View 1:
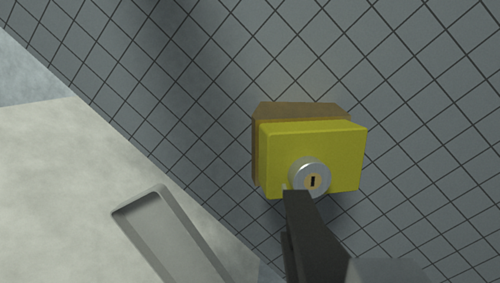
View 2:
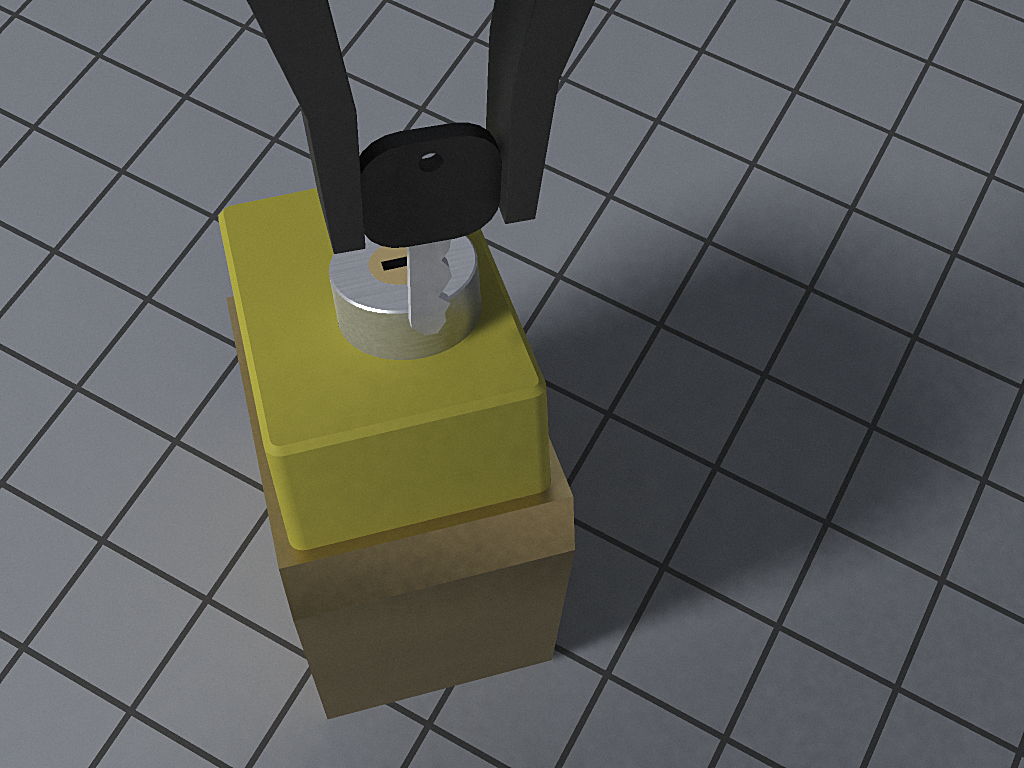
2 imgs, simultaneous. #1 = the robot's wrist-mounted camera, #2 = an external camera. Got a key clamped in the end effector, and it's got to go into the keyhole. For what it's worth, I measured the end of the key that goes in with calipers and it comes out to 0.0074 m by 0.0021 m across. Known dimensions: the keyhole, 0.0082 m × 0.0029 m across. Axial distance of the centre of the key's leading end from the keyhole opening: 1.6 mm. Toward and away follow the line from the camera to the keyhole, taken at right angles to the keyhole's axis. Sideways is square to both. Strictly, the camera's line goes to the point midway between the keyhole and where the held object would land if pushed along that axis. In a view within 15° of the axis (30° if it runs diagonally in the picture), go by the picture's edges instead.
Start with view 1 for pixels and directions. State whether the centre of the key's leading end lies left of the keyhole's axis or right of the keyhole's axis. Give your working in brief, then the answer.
Leading end at (283, 185), keyhole at (312, 181)
Gap along the axis ≈ 1.6 mm
Pushed straight in, it lands at (282, 184)
Its miss has a component of 26.2 px left
Scale that way ≈ 1.43 px/mm
Offset = 26.2 / 1.43 = 18.3 mm
Answer: Left

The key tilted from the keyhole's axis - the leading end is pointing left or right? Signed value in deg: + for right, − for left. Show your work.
Leading end at (283, 185)
10 mm back along its center line: (285, 194)
If it were straight, that would be at (287, 193)
The difference has a component of 2.6 px left
At about 1.55 px/mm, that's 2.6 / 1.55 = 1.7 mm
Its back end leans asin(1.7 / 10) = 10° that way, so its leading end points right
Answer: 10
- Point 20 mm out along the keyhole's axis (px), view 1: (326, 196)
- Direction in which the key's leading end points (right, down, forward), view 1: [0.00, -0.36, 0.93]
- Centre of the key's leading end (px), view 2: (430, 329)
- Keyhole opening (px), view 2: (402, 262)
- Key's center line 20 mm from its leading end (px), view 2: (429, 257)
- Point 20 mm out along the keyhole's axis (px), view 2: (391, 178)
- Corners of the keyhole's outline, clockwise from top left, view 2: (380, 262), (421, 253), (424, 262), (383, 271)
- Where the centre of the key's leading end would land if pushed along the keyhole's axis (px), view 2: (431, 336)
